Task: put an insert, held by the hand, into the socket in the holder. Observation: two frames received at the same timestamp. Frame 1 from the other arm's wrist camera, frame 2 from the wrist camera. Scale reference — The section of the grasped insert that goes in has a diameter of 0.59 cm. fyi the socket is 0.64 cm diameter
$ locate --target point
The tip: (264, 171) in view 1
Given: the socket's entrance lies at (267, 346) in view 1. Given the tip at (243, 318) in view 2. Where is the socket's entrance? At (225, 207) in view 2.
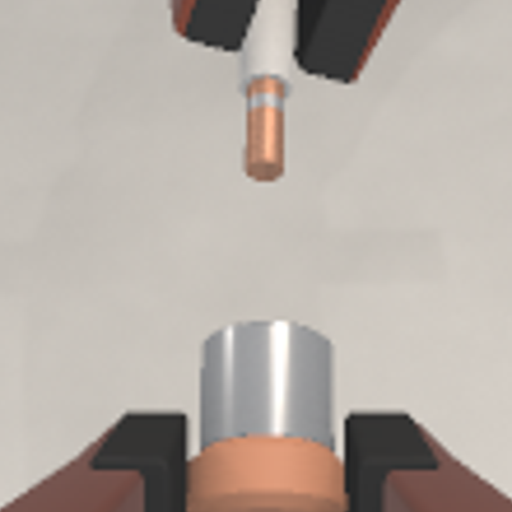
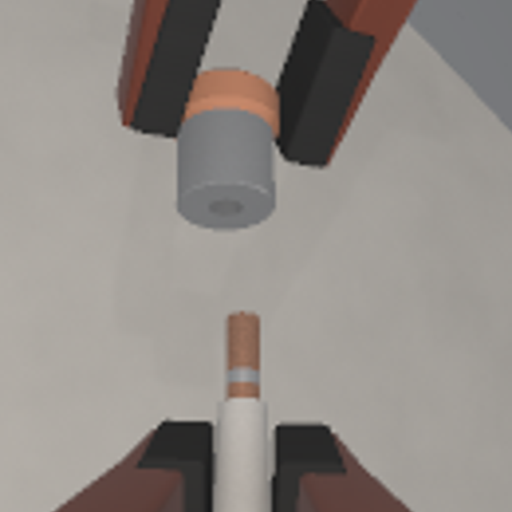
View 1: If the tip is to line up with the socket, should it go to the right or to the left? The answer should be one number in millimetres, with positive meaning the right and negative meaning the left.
0.5
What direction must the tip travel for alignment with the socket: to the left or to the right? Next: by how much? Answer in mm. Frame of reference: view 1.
right, 0.5 mm
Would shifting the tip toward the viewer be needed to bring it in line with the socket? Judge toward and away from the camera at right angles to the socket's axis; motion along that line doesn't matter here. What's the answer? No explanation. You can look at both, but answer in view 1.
no
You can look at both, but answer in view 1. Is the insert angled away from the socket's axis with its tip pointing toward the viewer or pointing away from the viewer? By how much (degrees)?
toward, 2°
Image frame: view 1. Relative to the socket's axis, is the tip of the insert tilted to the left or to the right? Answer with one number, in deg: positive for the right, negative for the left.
-1
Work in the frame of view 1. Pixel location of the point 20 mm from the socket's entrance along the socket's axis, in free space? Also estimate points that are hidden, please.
(267, 226)
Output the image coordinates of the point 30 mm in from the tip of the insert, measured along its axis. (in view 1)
(267, 21)
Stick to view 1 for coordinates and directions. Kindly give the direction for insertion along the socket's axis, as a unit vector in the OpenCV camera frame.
[0.00, 0.91, -0.41]
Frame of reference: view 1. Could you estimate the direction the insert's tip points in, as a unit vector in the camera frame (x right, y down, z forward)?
[-0.01, 0.90, -0.44]
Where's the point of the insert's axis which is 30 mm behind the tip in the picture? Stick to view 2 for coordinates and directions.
(242, 488)
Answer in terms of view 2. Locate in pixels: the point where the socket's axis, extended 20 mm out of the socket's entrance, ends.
(226, 303)
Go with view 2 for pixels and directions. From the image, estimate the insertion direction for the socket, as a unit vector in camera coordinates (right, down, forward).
[-0.01, -0.93, 0.37]
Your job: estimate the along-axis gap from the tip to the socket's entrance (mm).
25.6 mm
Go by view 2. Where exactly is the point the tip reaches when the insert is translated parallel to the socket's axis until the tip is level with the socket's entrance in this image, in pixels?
(241, 190)
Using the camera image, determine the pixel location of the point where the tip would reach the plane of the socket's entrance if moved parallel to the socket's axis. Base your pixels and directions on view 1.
(263, 327)
